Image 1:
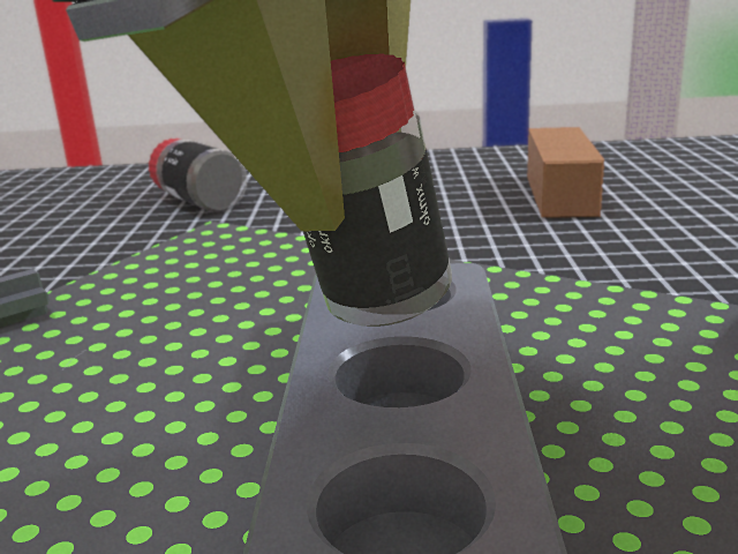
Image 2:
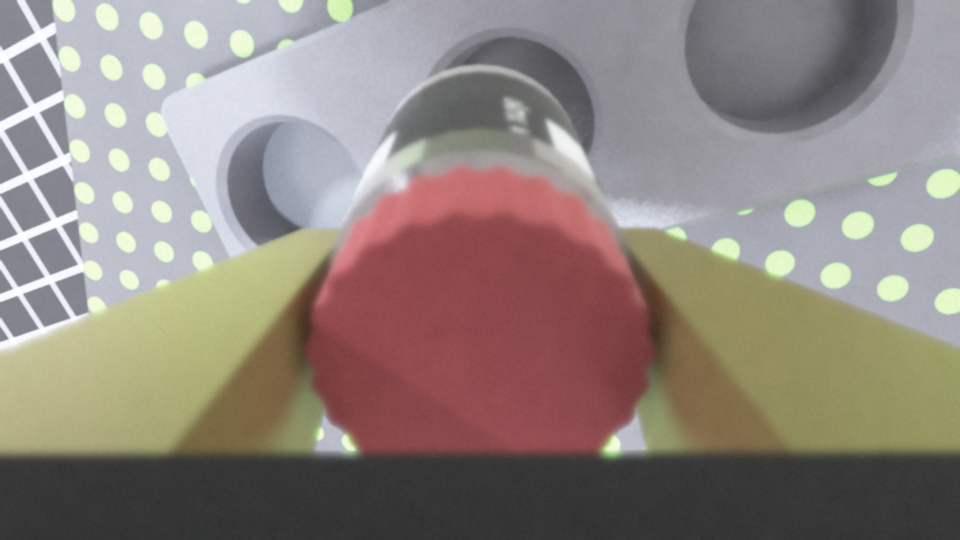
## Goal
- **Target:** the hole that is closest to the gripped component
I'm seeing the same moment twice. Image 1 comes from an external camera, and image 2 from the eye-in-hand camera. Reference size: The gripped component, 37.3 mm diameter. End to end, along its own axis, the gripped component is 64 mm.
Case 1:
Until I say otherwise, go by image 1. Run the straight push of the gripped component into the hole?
No. Tilt the gripped component's rear end 10.2 degrees to the right and 9.4 degrees away from the viewer, pivoting on its leading end. Shift the gripped component 1.9 mm to the right and 1.7 mm toward the viewer. Then slide it straight in.
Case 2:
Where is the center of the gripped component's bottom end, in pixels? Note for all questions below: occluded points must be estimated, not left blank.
[389, 291]
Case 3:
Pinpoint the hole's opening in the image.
[399, 368]
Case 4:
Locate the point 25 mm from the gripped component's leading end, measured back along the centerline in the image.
[369, 216]
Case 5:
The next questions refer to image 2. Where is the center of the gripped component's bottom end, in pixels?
[479, 163]
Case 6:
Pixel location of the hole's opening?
[507, 128]
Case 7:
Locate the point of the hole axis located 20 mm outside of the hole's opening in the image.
[489, 146]
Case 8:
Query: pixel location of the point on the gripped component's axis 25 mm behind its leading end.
[480, 216]
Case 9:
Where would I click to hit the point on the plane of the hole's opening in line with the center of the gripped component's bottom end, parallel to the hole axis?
[503, 139]
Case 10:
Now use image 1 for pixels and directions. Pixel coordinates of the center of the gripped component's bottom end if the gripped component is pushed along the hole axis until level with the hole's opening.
[392, 366]
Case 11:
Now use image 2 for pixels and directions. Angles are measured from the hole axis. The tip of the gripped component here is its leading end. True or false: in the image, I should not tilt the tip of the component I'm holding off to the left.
True
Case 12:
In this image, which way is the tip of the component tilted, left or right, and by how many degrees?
Left, 12.3 degrees
